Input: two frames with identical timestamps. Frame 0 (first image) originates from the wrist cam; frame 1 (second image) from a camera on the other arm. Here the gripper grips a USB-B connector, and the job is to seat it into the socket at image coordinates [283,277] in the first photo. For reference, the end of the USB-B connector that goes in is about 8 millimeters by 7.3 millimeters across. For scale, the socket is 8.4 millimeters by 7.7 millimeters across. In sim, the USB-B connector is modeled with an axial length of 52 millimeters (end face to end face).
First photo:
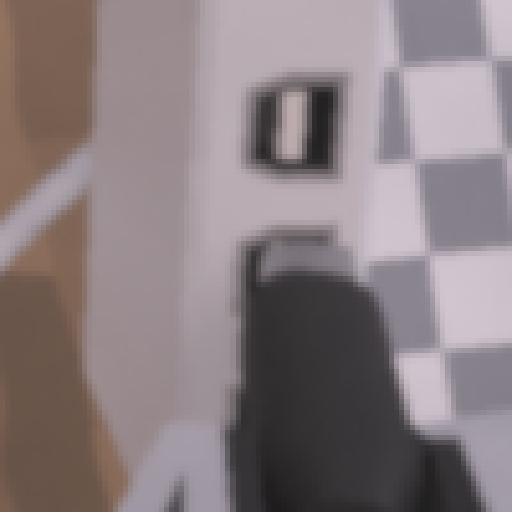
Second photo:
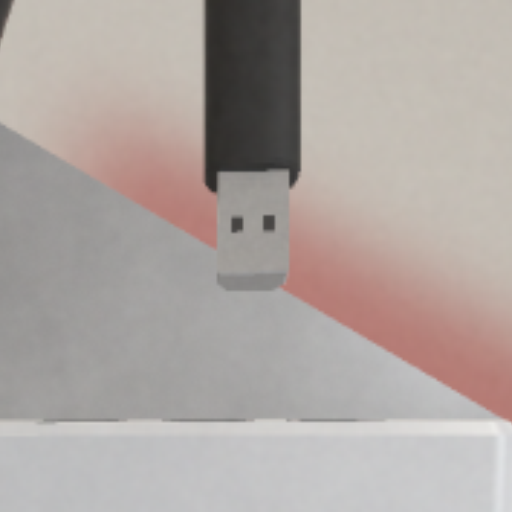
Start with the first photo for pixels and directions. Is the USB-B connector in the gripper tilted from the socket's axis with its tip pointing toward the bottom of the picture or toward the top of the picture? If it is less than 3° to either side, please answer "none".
none

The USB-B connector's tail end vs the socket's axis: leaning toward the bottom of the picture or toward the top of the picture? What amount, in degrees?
up, 1.1°
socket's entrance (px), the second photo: (207, 421)
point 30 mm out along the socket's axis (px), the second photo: (210, 151)

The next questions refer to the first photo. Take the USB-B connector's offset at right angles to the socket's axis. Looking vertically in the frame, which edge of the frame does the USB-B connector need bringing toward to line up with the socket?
The bottom edge

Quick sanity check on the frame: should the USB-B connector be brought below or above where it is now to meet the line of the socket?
Below
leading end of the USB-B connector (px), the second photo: (251, 282)
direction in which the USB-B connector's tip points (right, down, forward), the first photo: [0.00, -0.34, 0.94]
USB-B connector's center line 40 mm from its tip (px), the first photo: (334, 474)
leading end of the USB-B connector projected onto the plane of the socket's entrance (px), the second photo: (249, 420)
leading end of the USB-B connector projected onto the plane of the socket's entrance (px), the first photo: (259, 224)

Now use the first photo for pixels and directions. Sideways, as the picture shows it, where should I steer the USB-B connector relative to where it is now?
Further right

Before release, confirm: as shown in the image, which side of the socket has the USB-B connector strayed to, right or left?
Left

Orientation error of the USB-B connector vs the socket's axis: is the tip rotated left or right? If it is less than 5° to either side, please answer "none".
right

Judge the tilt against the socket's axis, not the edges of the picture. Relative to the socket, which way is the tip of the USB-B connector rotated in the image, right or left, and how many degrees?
Right, 11.1 degrees
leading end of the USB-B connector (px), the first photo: (301, 283)
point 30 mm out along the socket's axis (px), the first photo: (372, 403)
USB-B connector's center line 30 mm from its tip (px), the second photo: (251, 29)

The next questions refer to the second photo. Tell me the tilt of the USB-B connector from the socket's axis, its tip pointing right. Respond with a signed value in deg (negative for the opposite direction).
0.7
